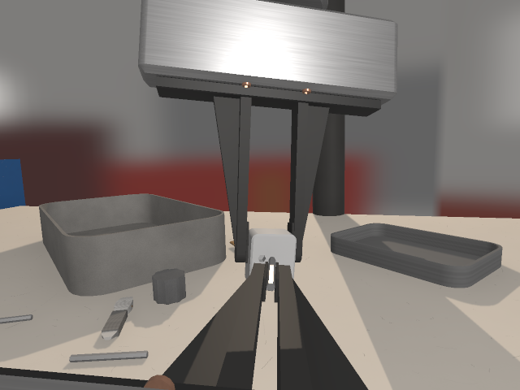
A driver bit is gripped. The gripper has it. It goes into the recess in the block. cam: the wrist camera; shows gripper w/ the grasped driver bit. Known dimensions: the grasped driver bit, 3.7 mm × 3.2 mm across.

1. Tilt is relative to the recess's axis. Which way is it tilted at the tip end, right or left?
right
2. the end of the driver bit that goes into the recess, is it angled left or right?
right
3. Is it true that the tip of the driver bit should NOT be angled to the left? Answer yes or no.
no
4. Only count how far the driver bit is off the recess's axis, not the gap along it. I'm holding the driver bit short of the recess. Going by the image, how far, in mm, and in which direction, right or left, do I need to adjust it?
5.0 mm, left
